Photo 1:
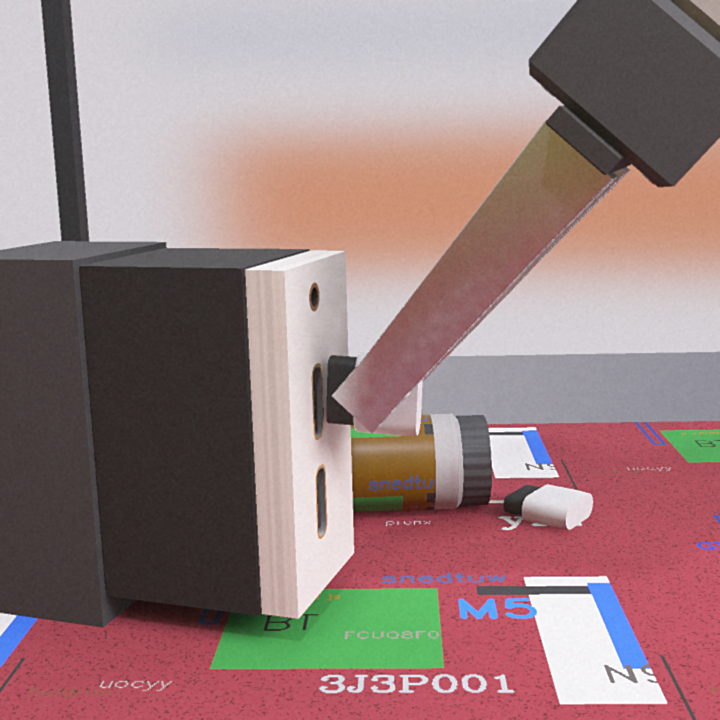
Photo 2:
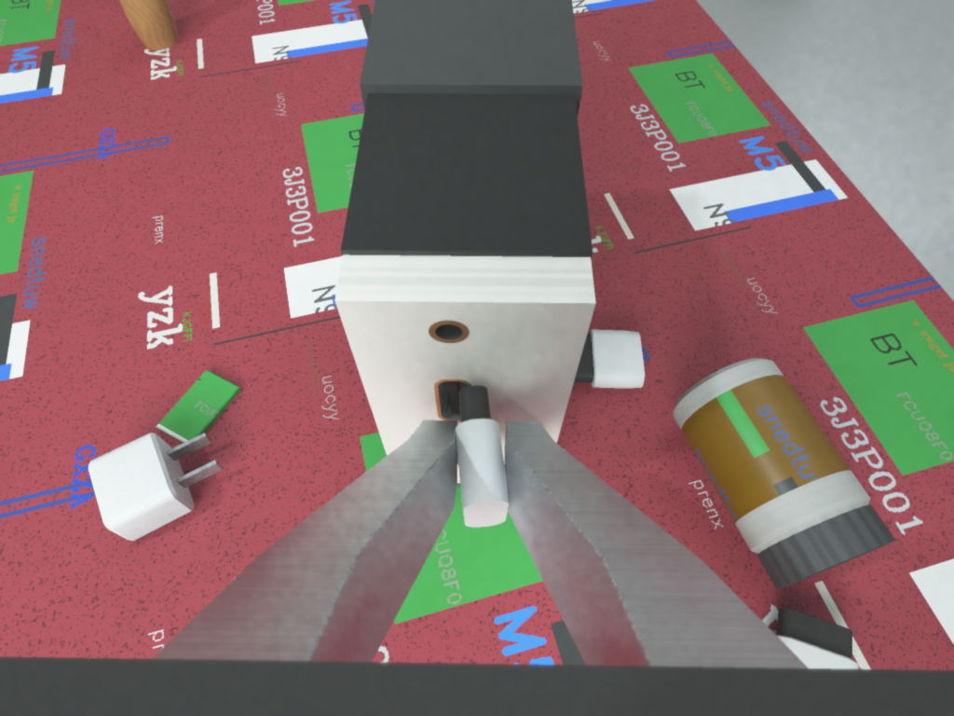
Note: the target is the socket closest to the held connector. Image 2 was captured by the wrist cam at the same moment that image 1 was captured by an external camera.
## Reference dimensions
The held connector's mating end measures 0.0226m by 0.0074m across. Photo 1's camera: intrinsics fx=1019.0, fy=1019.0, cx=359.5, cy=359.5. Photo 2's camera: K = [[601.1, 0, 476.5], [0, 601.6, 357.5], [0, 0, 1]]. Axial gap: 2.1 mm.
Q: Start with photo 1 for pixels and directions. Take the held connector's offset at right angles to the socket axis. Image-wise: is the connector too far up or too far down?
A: Too far up
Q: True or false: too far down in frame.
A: False
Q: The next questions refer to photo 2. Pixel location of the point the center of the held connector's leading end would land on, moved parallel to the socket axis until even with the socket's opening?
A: [473, 396]
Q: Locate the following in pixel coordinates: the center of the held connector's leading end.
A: [473, 403]
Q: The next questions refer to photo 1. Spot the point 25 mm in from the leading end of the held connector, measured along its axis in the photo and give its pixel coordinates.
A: [404, 395]
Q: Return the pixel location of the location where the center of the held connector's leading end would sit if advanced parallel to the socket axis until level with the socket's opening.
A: [323, 388]
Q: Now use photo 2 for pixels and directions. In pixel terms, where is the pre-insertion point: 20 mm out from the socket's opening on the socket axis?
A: [451, 470]
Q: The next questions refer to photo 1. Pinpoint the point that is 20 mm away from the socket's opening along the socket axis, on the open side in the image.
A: [376, 404]
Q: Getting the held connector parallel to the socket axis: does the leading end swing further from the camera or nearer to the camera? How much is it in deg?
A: further, 7°
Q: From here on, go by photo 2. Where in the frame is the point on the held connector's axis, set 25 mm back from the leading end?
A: [483, 495]
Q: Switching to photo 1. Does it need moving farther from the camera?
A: No.
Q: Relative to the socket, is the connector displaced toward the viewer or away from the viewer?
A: Away from the viewer
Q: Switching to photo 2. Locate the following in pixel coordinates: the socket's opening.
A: [454, 401]
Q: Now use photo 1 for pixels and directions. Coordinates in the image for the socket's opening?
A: [317, 401]
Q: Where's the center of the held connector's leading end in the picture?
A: [329, 389]
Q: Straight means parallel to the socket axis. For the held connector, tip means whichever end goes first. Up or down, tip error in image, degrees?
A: Up 2°
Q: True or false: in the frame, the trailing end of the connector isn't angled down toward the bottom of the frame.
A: False
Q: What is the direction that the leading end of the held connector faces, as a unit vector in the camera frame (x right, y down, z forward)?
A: [-0.98, -0.07, 0.19]
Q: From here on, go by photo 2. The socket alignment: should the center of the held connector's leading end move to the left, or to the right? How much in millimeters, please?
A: left, 5 mm
